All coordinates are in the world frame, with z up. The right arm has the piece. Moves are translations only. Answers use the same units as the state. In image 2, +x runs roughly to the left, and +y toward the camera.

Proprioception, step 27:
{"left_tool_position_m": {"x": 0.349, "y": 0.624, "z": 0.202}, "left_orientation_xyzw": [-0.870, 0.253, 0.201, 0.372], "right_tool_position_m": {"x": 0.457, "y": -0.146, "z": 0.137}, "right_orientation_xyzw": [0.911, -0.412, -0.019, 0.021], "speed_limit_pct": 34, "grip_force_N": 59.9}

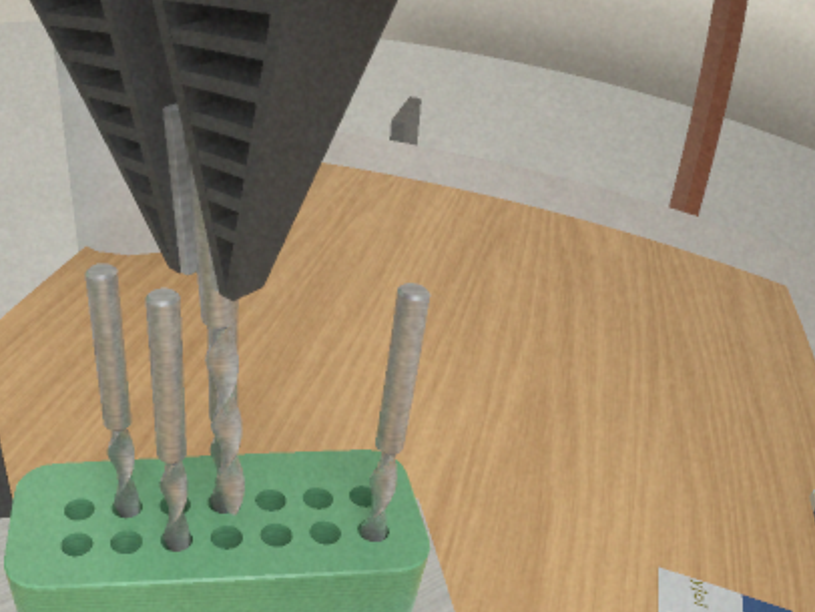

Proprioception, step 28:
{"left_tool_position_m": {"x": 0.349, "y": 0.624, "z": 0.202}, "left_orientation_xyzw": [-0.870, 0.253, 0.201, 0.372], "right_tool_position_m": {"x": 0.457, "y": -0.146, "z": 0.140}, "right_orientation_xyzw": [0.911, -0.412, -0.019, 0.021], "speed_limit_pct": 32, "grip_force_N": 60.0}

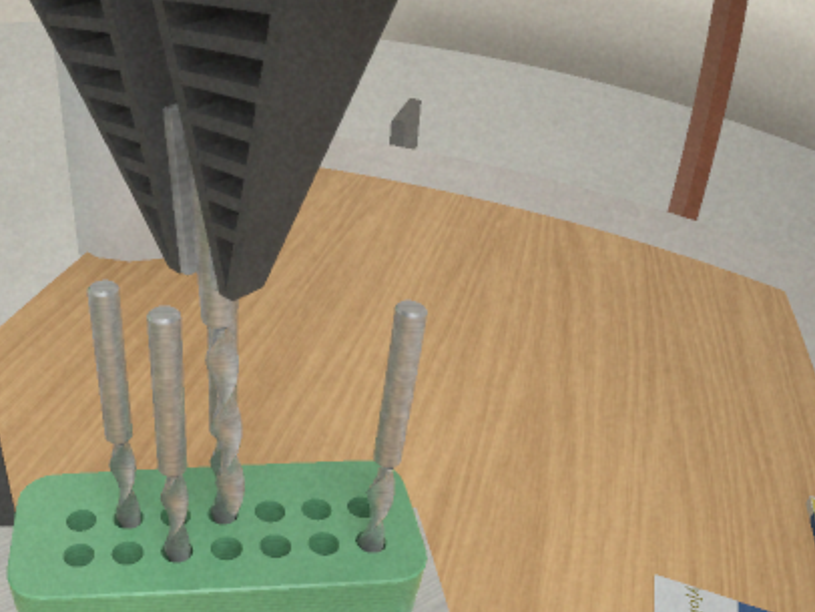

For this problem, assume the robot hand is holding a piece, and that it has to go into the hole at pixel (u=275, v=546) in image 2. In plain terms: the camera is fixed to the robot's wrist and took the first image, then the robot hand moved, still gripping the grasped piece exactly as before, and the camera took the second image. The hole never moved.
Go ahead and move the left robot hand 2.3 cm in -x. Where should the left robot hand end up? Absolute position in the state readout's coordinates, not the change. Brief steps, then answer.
Now at {"x": 0.349, "y": 0.624, "z": 0.202}
Move by {"x": -0.023, "y": 0.000, "z": 0.000}
x: 0.349 - 0.023 = 0.326
y: 0.624 + 0.000 = 0.624
z: 0.202 + 0.000 = 0.202
=> {"x": 0.326, "y": 0.624, "z": 0.202}
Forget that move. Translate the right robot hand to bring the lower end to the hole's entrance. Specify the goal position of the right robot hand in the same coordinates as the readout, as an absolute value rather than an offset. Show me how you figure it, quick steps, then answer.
Now at {"x": 0.457, "y": -0.146, "z": 0.140}
Move by {"x": -0.010, "y": -0.004, "z": -0.016}
x: 0.457 - 0.010 = 0.447
y: -0.146 - 0.004 = -0.150
z: 0.140 - 0.016 = 0.124
=> {"x": 0.447, "y": -0.150, "z": 0.124}
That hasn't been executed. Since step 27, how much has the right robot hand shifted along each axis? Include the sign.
{"x": 0.000, "y": 0.000, "z": 0.003}
